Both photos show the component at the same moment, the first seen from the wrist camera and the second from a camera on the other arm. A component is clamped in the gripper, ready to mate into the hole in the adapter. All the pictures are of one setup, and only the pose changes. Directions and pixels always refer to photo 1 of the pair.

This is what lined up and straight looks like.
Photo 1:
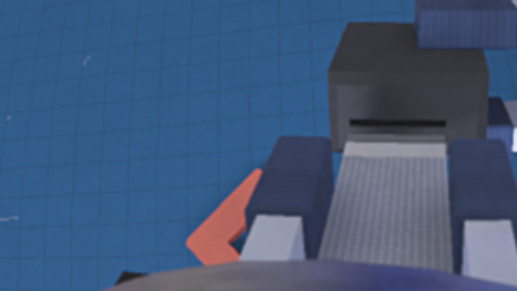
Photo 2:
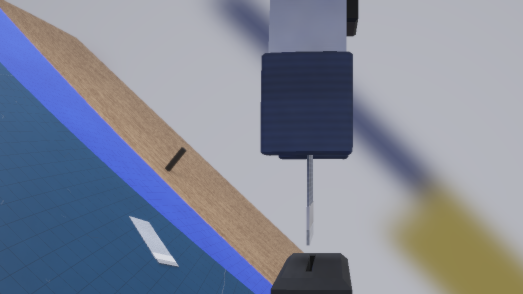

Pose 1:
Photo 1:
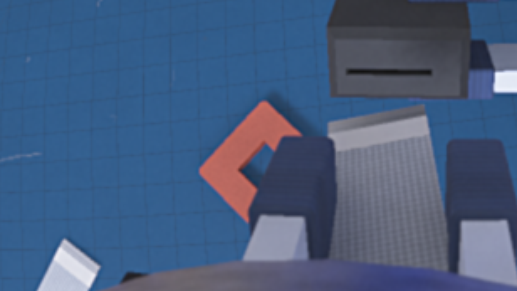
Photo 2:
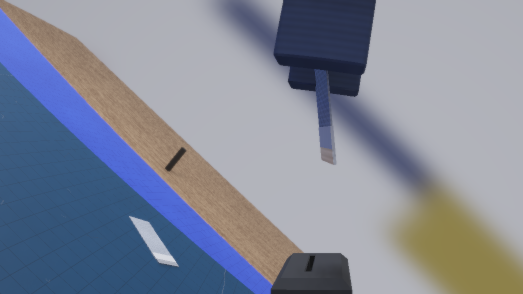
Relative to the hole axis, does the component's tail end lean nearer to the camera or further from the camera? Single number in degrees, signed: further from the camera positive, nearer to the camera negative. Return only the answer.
4
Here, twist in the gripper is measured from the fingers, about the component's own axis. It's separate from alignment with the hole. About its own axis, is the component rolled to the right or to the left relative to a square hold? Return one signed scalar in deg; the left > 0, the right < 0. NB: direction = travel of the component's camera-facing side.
10
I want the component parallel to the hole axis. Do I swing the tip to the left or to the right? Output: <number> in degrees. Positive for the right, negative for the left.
7

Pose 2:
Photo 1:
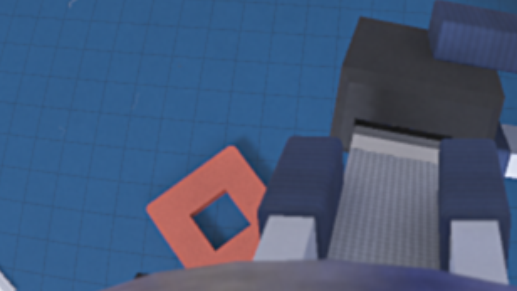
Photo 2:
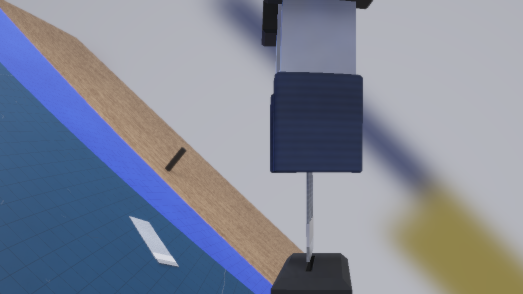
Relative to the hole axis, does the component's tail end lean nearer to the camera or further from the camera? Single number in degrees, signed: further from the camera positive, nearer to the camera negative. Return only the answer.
0
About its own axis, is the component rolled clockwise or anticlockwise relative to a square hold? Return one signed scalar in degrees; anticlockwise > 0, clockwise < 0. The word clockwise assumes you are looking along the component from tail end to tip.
-11
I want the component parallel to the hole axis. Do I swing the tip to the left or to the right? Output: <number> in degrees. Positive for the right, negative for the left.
0

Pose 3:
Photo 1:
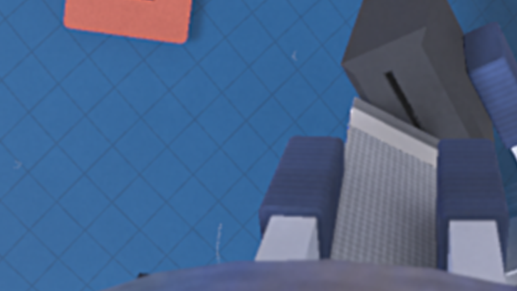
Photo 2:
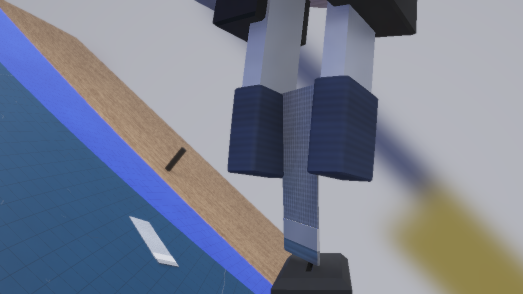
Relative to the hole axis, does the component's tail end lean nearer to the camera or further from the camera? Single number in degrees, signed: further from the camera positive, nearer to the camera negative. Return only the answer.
4
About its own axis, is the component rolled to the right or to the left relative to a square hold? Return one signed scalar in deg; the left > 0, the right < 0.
-31
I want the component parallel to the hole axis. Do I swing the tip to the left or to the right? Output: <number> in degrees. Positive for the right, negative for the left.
2

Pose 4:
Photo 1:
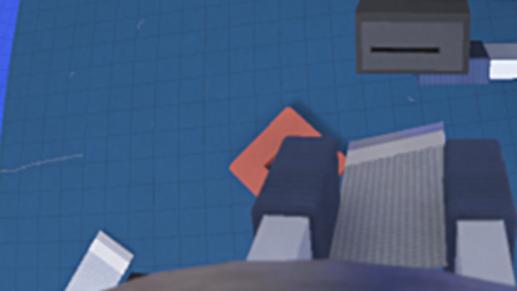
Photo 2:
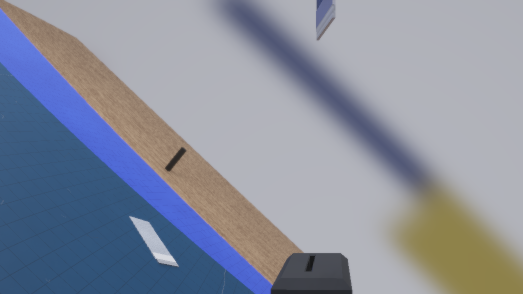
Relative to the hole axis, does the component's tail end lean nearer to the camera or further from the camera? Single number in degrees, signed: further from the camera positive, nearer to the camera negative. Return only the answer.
1
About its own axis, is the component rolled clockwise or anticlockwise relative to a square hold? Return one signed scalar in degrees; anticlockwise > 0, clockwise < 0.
14
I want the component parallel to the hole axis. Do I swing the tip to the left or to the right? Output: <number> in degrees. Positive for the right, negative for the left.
1
